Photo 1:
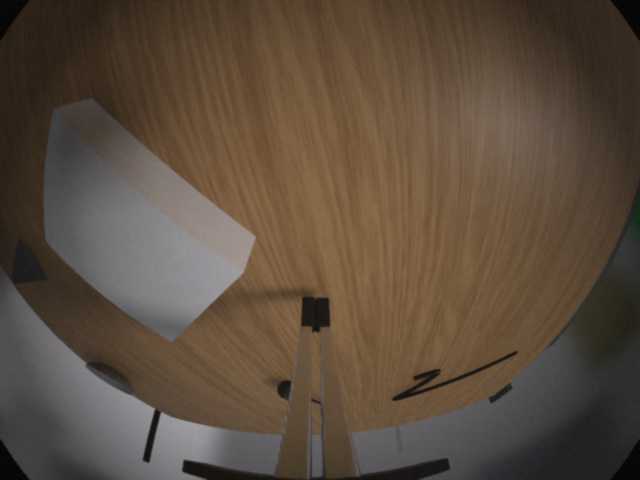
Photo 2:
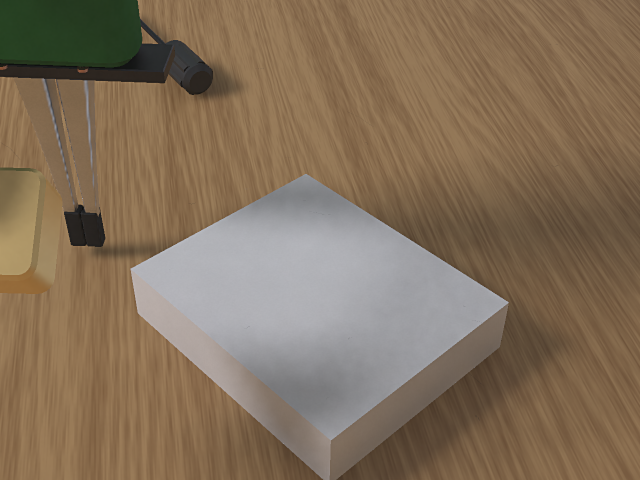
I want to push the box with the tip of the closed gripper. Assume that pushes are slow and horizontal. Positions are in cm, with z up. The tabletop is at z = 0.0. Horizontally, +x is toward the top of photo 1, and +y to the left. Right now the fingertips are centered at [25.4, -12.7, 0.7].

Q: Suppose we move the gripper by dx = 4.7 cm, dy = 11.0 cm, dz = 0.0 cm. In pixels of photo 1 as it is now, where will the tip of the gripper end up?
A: [134, 239]

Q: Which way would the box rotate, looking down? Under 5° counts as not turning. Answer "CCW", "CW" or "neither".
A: neither
